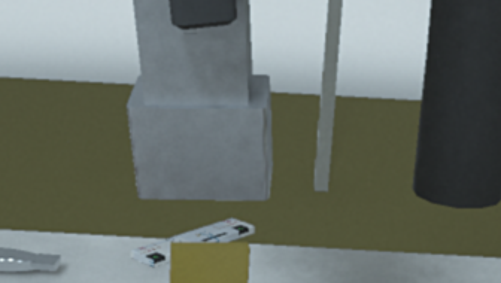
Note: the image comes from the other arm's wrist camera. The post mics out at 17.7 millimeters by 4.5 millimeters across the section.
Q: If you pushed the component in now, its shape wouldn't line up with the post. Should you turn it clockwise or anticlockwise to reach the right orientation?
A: Turn it anticlockwise.

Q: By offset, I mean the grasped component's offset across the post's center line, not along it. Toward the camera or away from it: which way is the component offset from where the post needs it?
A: Toward

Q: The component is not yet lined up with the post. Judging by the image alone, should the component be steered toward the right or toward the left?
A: Toward the right

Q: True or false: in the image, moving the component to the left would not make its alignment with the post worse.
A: False

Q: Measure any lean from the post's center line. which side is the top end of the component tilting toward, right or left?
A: left

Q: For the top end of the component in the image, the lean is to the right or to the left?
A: left

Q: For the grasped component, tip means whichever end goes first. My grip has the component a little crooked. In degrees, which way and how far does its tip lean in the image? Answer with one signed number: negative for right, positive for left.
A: -6°

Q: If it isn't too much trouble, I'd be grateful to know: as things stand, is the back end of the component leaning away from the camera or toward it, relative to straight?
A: Toward
